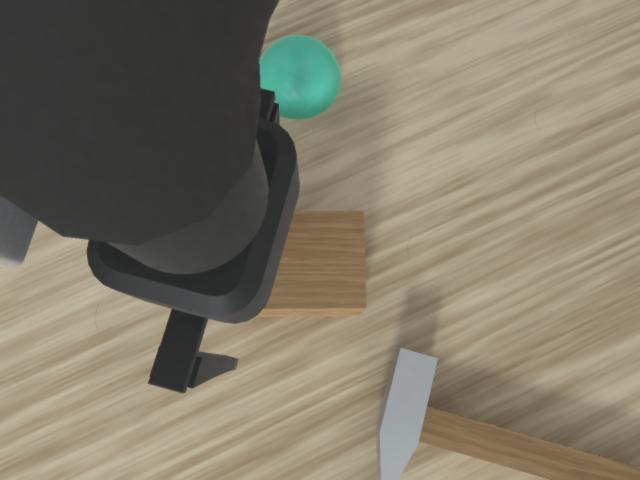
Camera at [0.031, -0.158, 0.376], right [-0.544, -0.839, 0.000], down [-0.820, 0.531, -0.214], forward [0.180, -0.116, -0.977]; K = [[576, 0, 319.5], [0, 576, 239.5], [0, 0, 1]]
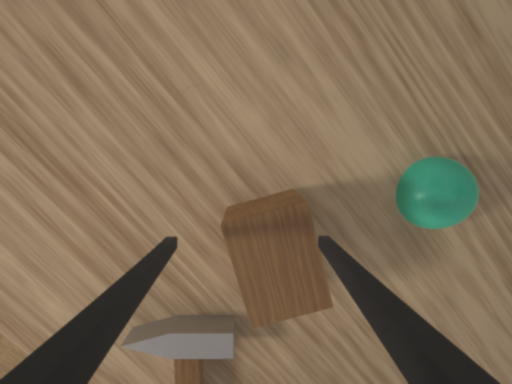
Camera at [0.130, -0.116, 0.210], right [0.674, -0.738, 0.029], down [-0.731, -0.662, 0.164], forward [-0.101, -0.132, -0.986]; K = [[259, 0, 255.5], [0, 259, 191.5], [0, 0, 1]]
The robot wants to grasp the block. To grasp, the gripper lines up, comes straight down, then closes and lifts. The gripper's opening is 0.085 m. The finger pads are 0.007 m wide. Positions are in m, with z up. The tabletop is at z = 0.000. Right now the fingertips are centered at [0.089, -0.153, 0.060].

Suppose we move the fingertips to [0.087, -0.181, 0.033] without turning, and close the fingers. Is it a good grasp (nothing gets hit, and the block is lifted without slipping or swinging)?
Yes

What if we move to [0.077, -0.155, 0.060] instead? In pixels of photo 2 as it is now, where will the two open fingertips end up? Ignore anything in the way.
[167, 258] and [306, 257]

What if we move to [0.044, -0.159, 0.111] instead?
[90, 367] and [288, 363]

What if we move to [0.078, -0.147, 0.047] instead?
[165, 240] and [295, 239]

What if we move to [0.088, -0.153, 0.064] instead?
[174, 244] and [318, 243]
